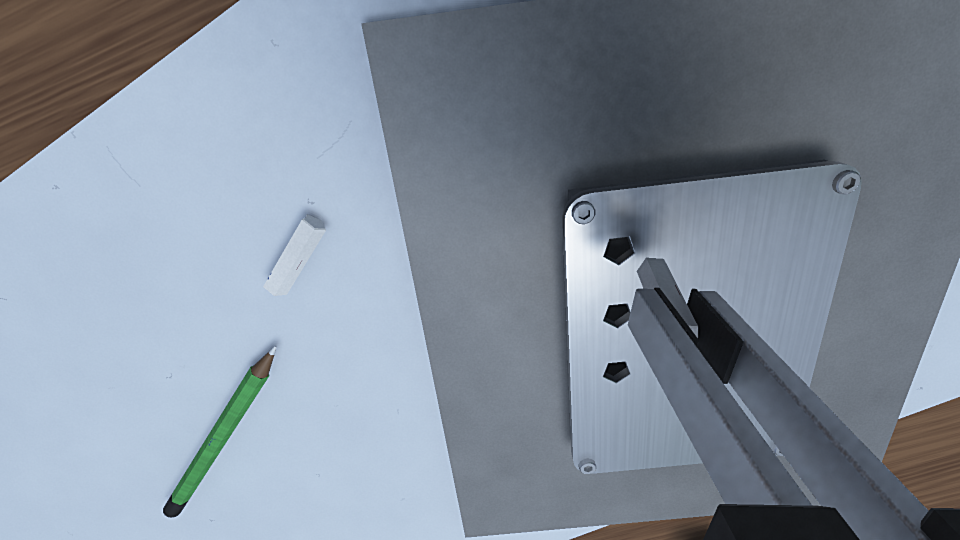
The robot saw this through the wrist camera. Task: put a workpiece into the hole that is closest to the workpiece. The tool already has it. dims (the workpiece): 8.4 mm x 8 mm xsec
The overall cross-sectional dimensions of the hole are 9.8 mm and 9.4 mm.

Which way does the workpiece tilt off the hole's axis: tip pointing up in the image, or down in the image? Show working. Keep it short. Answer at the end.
Tip at (651, 267)
10 mm back along its center line: (660, 287)
If it were straight, that would be at (664, 283)
The difference has a component of 4.4 px down in the image
At about 3.26 px/mm, that's 4.4 / 3.26 = 1.3 mm
Its tail end leans asin(1.3 / 10) = 7° that way, so its tip points up in the image
So: Up

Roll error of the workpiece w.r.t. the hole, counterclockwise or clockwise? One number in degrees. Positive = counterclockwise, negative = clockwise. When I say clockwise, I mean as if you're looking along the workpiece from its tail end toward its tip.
-10

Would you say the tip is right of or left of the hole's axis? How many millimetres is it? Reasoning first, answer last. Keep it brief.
Tip at (651, 267), hole at (619, 250)
Gap along the axis ≈ 10.2 mm
Pushed straight in, it lands at (640, 253)
Its miss has a component of 21.5 px right
Scale that way ≈ 3.16 px/mm
Offset = 21.5 / 3.16 = 6.8 mm
So: 6.8 mm right

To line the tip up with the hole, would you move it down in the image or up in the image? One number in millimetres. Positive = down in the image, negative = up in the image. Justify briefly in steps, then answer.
Tip at (651, 267), hole at (619, 250)
Gap along the axis ≈ 10.2 mm
Pushed straight in, it lands at (640, 253)
Its miss has a component of 3.7 px down in the image
Scale that way ≈ 2.95 px/mm
Offset = 3.7 / 2.95 = 1.3 mm
So: -1.3

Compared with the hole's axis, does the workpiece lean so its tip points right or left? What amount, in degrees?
4° right

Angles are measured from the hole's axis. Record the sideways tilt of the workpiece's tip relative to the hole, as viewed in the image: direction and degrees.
Right, 4°
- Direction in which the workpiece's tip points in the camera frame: [0.06, -0.56, 0.82]
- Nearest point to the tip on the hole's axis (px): (629, 264)
